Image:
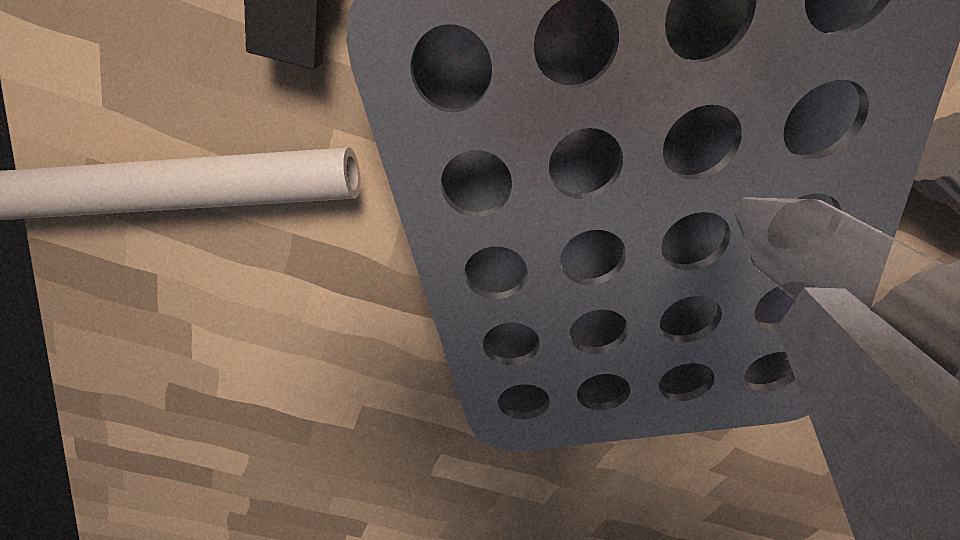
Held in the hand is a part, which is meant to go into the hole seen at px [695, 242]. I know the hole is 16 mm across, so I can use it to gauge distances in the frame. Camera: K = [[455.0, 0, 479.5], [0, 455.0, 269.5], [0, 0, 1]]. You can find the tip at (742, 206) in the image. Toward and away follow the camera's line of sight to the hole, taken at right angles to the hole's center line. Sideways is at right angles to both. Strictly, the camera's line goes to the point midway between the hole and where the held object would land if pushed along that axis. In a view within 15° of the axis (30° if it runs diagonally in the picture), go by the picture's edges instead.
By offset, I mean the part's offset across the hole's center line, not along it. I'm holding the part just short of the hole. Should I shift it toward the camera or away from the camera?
I should shift it away from the camera.
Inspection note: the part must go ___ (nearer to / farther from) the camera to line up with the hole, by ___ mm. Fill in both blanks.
Farther from, 8.7 mm
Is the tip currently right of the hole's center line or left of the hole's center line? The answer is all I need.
Right
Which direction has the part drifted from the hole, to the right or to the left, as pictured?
It has drifted to the right.
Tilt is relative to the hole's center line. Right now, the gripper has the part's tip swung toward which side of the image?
Left
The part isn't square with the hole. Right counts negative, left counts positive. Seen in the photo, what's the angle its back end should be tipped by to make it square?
7°
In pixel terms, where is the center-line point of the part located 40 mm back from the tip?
(939, 335)
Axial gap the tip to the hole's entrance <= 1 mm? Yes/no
No
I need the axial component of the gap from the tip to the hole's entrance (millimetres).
10.8 mm
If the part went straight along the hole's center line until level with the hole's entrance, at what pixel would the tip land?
(719, 185)
